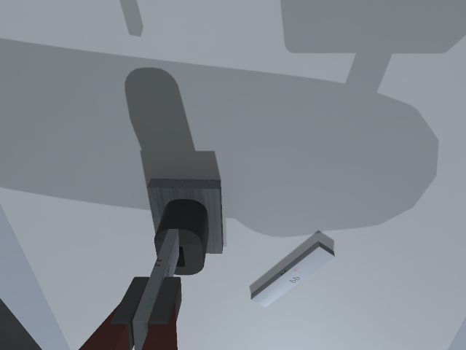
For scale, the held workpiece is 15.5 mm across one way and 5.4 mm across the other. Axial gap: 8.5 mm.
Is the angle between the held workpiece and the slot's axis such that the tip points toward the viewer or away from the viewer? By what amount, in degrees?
19° away
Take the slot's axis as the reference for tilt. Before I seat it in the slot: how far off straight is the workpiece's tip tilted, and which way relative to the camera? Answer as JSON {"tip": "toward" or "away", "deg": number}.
{"tip": "away", "deg": 19}
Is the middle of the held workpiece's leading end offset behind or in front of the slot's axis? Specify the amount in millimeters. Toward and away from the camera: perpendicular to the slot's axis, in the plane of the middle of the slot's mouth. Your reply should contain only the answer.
19.8 mm in front
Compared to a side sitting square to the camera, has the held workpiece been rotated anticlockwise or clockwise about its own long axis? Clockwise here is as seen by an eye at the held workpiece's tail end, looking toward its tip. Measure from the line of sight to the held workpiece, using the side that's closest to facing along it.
anticlockwise
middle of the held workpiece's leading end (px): (173, 241)
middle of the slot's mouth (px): (178, 256)
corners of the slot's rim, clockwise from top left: (170, 246), (182, 246), (185, 266), (173, 266)
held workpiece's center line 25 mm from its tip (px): (166, 265)
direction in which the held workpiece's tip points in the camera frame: [-0.02, -0.26, 0.97]
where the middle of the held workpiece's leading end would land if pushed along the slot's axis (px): (176, 231)
